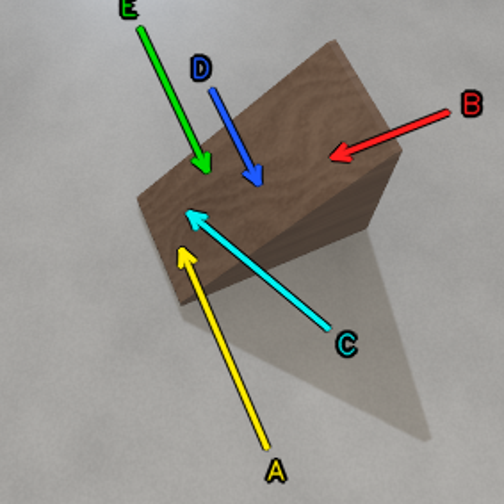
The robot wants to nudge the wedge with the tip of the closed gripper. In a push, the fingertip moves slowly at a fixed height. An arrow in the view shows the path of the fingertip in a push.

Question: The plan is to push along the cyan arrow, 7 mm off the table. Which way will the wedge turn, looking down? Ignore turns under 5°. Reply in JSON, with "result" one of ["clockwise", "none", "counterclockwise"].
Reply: {"result": "clockwise"}
